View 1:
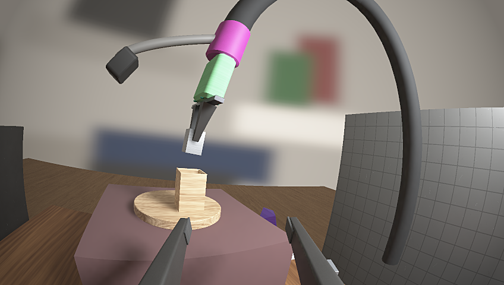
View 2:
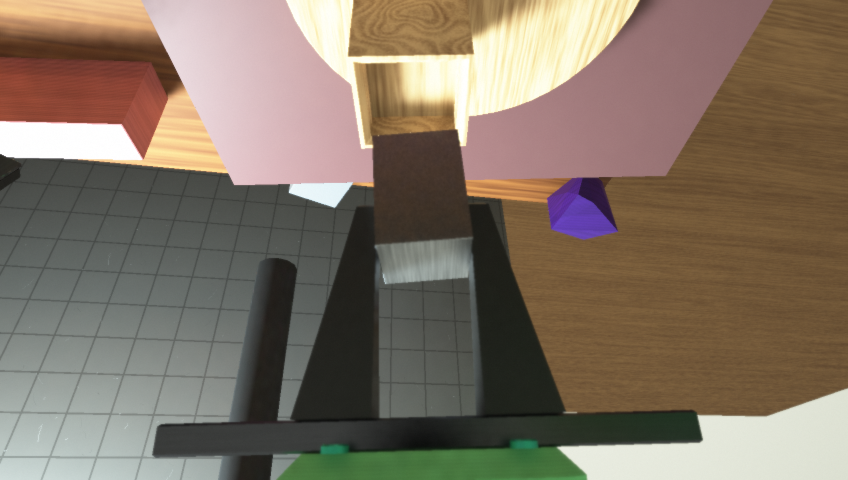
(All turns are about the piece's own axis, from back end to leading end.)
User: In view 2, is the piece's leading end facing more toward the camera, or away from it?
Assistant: away
